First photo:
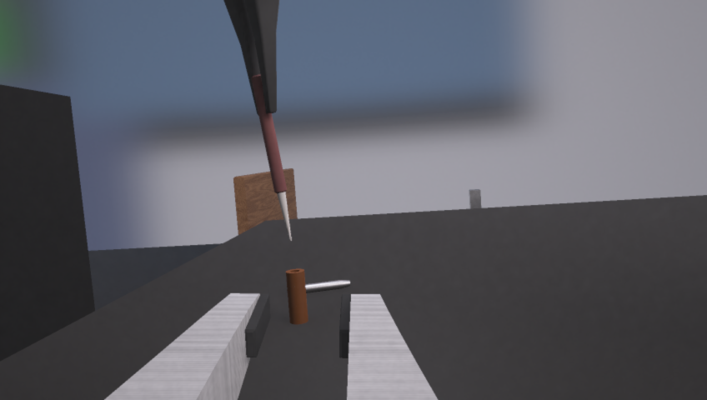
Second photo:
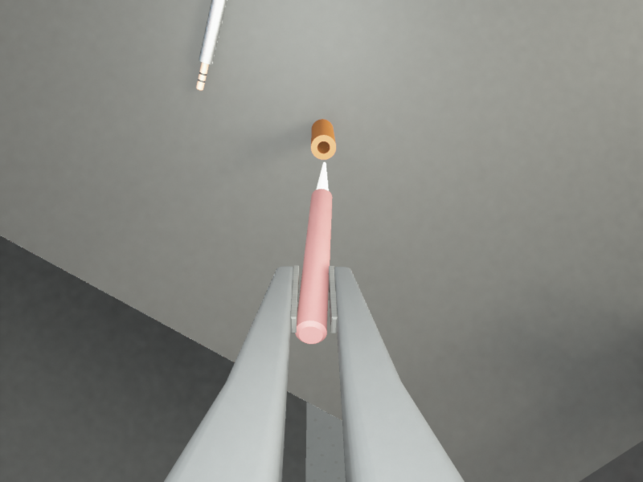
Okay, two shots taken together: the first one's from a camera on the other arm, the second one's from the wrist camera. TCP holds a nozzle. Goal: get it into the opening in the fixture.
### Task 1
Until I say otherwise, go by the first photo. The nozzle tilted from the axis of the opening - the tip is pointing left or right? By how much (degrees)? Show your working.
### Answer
Tip at [290, 240]
50 mm back along its center line: [275, 163]
If it were straight, that would be at [284, 161]
The difference has a component of 9.5 px left
At about 1.61 px/mm, that's 9.5 / 1.61 = 5.9 mm
Its rear end leans asin(5.9 / 50) = 7° that way, so its tip points right
Final answer: Right, 7 degrees
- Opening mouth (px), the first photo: [295, 271]
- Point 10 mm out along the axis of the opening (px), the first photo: [293, 255]
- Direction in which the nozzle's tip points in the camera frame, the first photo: [0.18, 0.98, 0.10]
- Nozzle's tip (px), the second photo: [324, 163]
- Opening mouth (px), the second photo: [323, 147]
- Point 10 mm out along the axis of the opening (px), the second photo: [324, 153]
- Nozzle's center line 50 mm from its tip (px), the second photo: [319, 222]
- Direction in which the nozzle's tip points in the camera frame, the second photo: [0.04, -0.55, 0.83]
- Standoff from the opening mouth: 20.2 mm
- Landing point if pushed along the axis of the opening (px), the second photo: [323, 150]
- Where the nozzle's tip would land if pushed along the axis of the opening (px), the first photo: [293, 271]
